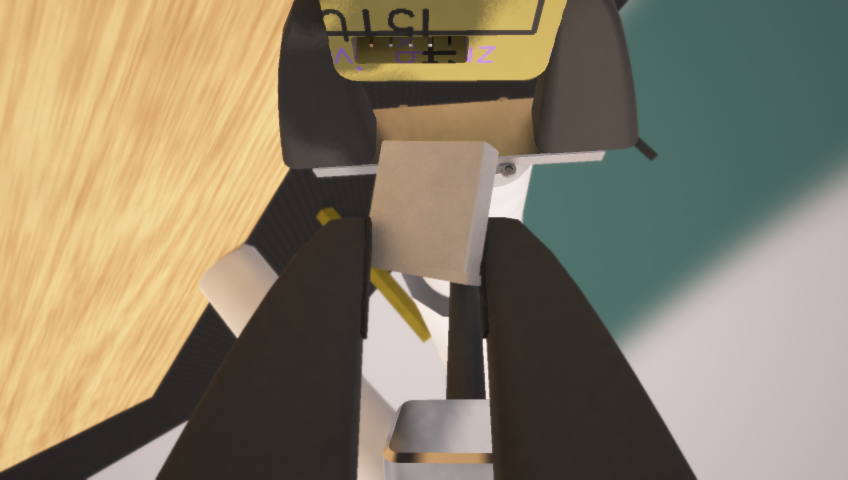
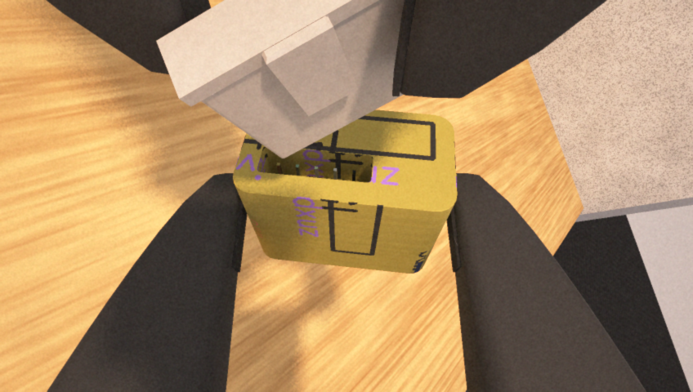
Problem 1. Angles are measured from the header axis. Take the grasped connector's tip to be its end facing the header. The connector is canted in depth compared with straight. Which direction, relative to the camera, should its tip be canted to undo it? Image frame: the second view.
Toward the camera

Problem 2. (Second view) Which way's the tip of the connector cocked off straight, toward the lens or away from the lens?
Away

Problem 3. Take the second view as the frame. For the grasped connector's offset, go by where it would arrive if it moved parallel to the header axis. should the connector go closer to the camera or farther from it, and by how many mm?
farther from the camera, 5.2 mm

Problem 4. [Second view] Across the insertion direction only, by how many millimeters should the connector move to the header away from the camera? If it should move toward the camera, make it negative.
+5.2 mm

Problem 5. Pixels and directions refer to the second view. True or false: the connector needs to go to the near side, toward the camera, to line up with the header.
False

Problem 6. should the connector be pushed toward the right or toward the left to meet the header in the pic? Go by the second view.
toward the left

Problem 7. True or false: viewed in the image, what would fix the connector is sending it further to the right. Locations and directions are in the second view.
False

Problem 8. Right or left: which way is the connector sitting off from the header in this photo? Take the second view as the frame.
right

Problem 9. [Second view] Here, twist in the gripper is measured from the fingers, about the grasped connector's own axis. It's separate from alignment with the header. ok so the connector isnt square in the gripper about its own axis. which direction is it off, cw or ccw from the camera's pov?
ccw

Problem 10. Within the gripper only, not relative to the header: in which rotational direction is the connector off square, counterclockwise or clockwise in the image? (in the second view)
Counterclockwise

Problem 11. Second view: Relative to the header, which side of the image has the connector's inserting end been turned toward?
Right

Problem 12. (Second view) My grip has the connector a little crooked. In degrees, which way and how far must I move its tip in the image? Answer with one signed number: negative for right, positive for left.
13.5°

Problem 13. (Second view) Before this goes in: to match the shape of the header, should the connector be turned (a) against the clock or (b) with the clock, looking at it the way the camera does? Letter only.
b

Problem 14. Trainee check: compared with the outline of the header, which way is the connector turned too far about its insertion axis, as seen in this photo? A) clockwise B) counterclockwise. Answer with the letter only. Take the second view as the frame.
B
